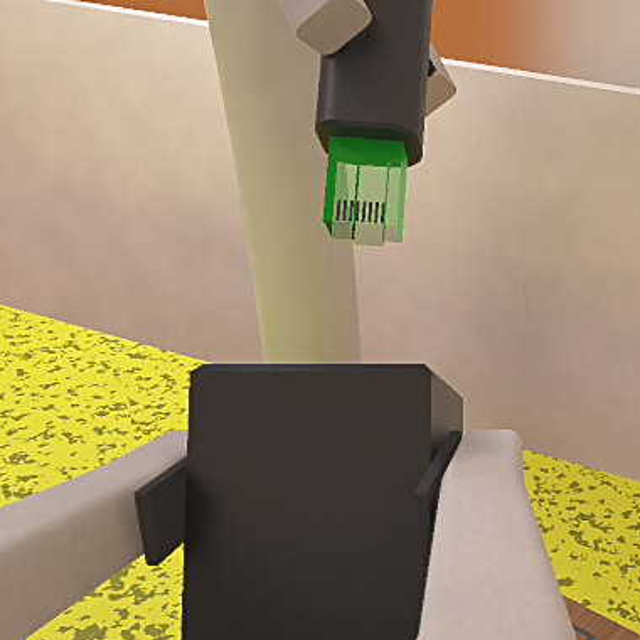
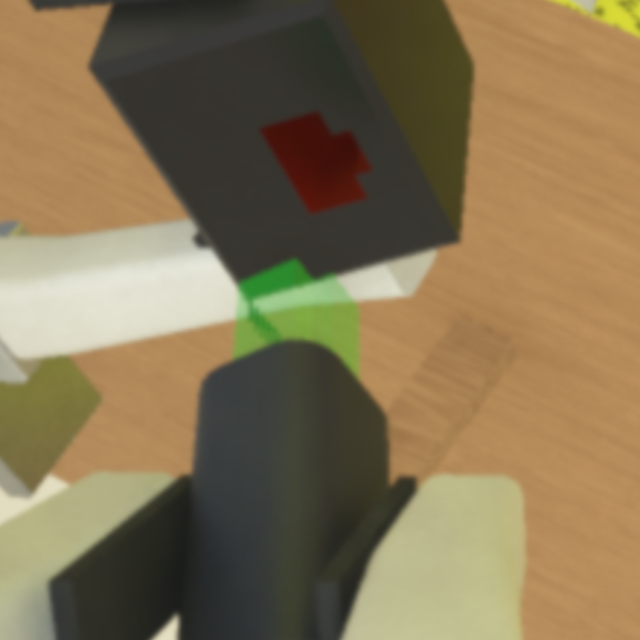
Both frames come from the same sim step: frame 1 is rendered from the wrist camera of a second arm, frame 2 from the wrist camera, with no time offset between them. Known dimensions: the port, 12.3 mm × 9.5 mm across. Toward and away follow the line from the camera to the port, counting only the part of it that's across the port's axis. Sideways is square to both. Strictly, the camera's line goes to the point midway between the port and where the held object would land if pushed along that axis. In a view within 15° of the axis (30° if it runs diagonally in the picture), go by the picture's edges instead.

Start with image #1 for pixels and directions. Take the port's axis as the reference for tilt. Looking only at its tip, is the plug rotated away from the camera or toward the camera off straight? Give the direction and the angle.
Toward the camera, 4.6°

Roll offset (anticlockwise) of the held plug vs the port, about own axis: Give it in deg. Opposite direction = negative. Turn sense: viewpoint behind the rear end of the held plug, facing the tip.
5.2

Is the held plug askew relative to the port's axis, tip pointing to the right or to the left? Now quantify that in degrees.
left, 3.0°

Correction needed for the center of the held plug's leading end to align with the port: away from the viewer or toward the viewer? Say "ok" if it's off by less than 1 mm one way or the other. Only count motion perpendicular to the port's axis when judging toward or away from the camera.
ok

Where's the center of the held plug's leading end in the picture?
(363, 233)

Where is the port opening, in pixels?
(350, 381)

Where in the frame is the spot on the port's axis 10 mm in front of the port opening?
(351, 319)

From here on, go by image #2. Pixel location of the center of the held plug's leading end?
(299, 309)

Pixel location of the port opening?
(314, 163)

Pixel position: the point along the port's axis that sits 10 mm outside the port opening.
(304, 216)

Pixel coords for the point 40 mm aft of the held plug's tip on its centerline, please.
(290, 601)

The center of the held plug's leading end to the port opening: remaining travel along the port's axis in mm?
24 mm

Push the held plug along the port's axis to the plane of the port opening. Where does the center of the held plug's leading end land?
(324, 172)

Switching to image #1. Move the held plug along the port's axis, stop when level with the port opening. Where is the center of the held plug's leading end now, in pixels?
(360, 381)
